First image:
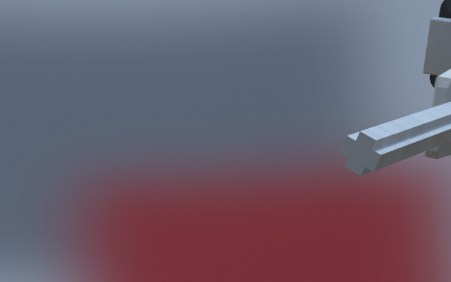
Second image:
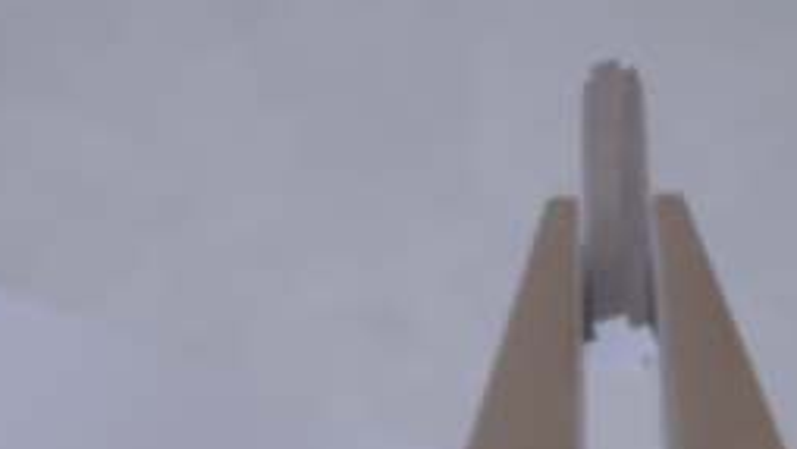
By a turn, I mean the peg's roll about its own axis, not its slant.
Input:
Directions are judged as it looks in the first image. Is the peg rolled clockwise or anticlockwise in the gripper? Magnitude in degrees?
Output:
clockwise, 17 deg
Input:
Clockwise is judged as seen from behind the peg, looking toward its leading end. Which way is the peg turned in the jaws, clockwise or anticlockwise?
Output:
anticlockwise
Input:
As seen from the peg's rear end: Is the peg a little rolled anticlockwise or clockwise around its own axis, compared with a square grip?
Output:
anticlockwise
